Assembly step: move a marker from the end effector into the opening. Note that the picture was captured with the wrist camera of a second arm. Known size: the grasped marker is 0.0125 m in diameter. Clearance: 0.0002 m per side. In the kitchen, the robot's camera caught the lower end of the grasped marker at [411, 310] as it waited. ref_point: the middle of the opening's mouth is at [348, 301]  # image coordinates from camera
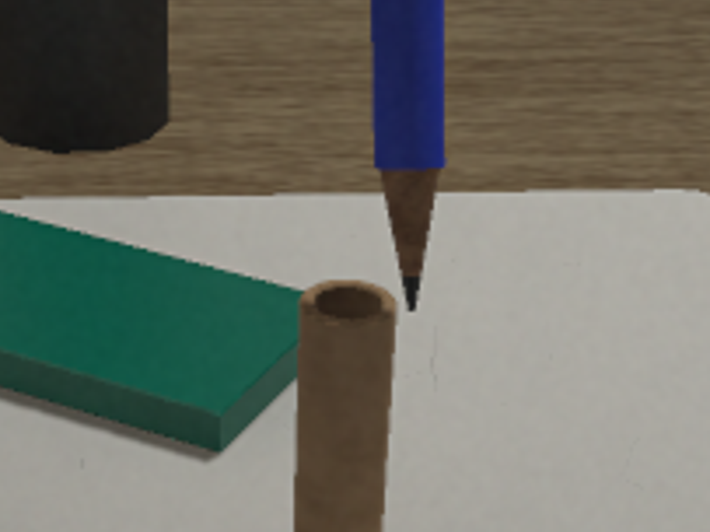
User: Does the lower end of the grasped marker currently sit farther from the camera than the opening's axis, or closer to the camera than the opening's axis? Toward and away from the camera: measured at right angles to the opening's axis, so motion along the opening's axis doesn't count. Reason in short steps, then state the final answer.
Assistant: Lower end at [411, 310], opening at [348, 301]
Gap along the axis ≈ 2.1 mm
Pushed straight in, it lands at [410, 321]
Its miss has a component of 16.3 px closer to the camera
Scale that way ≈ 2.63 px/mm
Offset = 16.3 / 2.63 = 6.2 mm
Answer: closer
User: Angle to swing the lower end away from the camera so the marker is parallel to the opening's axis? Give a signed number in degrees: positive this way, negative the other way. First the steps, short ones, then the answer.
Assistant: If it were straight, the marker would be seen about 62° from end-on
It's seen about 83° from end-on
Its tail end leans 83 - 62 = 21° farther from the camera, so its lower end points closer to the camera
Answer: 21
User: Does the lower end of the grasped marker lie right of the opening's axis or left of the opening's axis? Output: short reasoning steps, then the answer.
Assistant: Lower end at [411, 310], opening at [348, 301]
Gap along the axis ≈ 2.1 mm
Pushed straight in, it lands at [410, 321]
Its miss has a component of 63.4 px right
Scale that way ≈ 5.51 px/mm
Offset = 63.4 / 5.51 = 11.5 mm
Answer: right
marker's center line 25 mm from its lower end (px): [409, 168]
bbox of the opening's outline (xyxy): [313, 284, 383, 318]
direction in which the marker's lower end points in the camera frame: [0.01, 0.97, 0.24]
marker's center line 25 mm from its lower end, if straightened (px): [420, 181]
